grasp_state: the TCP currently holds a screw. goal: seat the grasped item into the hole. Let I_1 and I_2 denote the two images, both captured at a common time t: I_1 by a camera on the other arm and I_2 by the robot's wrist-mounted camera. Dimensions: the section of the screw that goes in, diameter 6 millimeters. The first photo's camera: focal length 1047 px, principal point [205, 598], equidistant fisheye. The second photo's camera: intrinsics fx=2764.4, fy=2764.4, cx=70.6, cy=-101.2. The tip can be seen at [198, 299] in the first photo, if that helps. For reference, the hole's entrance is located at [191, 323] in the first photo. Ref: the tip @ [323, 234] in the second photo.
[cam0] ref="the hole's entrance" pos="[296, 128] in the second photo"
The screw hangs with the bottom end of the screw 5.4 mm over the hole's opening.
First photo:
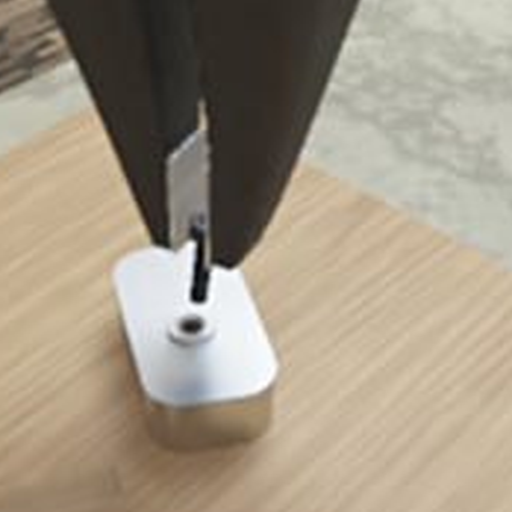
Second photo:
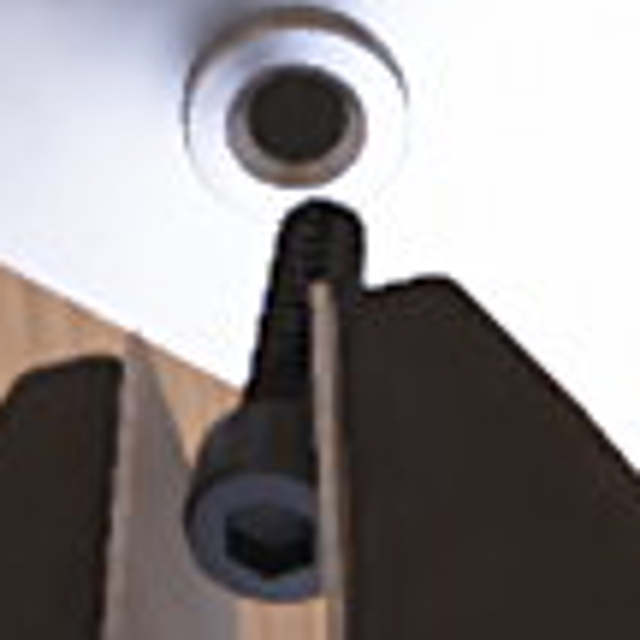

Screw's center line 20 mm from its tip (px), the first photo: [204, 245]
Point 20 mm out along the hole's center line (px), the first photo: [189, 268]
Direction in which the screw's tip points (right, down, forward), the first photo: [-0.09, 0.49, 0.87]
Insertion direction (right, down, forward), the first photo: [0.02, 0.53, 0.84]
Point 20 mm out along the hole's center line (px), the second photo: [303, 299]
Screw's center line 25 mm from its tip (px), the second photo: [278, 490]
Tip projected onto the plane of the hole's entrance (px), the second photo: [321, 191]
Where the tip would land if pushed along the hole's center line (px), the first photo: [198, 313]

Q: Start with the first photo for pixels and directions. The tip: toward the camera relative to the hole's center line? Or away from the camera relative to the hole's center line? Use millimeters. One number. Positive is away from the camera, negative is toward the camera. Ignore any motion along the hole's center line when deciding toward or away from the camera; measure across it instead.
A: 4.0

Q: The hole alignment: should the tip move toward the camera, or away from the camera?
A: Toward

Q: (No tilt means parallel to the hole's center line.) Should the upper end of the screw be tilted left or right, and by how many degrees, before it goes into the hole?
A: Left, 6.3 degrees

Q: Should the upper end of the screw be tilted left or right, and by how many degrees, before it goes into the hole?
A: Left, 6.3 degrees

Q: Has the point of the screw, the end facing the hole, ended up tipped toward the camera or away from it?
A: Away from it

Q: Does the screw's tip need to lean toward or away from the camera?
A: It needs to lean toward the camera.
